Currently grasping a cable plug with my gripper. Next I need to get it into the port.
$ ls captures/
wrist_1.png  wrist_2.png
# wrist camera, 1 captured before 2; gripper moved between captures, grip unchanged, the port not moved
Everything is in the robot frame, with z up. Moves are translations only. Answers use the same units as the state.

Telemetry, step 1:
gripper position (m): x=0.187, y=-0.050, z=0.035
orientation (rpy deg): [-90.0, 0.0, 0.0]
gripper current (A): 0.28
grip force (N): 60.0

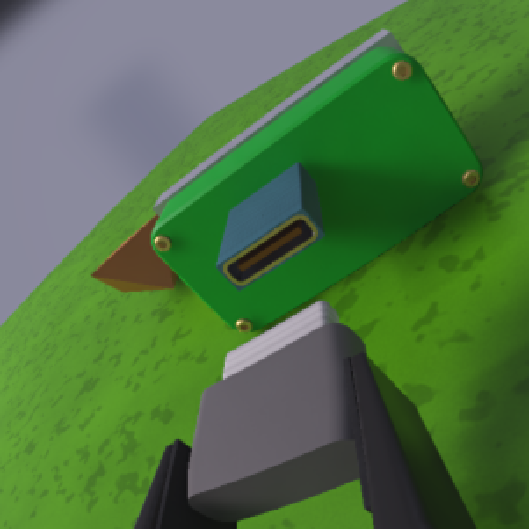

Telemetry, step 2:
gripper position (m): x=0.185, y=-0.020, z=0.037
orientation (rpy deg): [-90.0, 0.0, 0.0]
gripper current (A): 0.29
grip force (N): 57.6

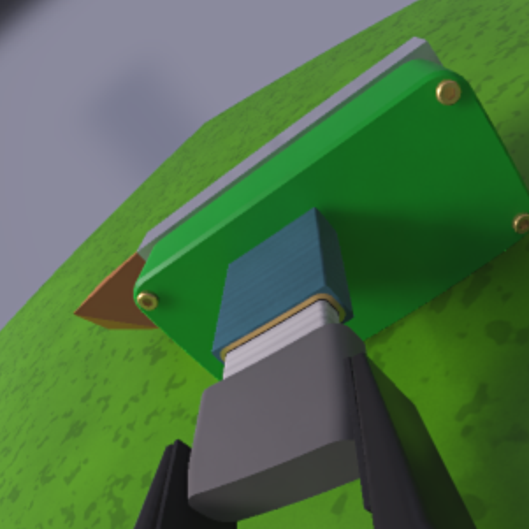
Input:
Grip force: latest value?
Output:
57.6 N
